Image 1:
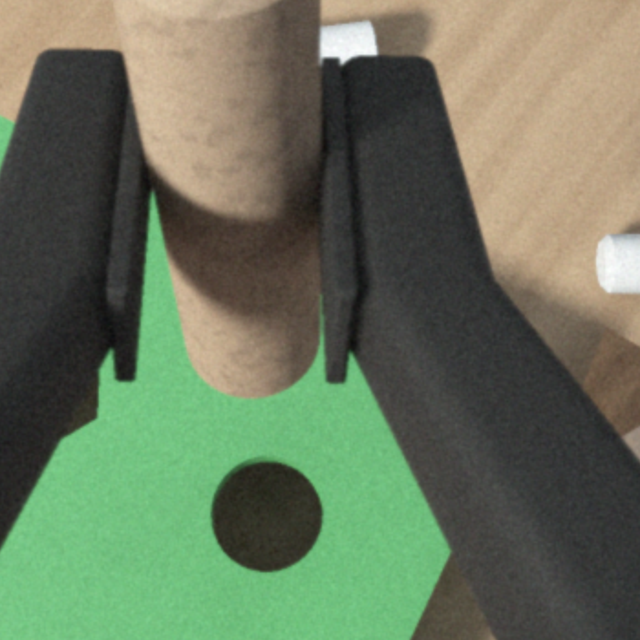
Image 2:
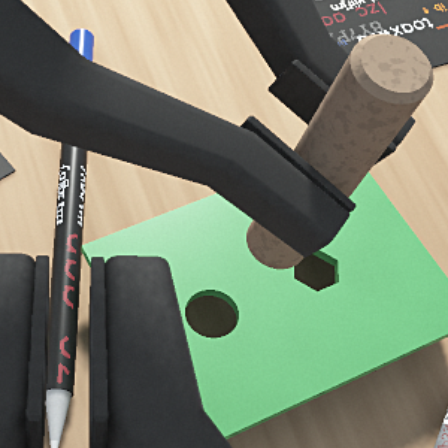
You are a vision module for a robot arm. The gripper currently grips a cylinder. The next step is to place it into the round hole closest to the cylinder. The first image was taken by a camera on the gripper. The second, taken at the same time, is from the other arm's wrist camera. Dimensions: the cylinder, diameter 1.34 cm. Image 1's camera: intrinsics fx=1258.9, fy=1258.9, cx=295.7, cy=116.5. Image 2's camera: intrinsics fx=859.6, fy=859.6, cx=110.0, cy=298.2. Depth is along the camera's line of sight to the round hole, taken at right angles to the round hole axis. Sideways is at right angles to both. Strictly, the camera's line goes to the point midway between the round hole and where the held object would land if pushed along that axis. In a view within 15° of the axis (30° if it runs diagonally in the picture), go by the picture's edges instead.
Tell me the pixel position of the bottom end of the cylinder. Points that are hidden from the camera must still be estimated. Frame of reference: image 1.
(253, 339)
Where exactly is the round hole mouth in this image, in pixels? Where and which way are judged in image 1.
(266, 512)
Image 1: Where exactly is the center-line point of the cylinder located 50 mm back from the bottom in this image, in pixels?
(221, 27)
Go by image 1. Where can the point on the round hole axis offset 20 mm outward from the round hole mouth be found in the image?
(260, 481)
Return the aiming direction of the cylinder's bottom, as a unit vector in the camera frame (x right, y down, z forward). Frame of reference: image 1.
[0.02, 0.56, 0.83]
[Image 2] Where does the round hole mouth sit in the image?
(211, 313)
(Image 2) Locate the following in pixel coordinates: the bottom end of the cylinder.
(274, 243)
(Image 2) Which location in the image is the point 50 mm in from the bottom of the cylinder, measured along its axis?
(368, 104)
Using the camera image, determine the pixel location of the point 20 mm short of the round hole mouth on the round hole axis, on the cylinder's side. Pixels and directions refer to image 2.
(223, 276)
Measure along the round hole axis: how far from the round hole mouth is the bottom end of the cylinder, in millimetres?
44.1 mm
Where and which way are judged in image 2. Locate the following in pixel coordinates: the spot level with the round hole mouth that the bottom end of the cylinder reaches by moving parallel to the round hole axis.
(240, 332)
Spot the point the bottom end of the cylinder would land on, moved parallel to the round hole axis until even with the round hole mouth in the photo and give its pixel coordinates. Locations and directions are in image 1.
(268, 440)
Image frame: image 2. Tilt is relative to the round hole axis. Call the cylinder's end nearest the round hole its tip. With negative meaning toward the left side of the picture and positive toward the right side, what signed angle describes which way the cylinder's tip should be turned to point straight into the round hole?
+6.8°
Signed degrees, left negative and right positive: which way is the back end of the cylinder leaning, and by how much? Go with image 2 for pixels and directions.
+6.8°
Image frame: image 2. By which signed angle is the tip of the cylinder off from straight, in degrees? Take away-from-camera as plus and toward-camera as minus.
+1.9°
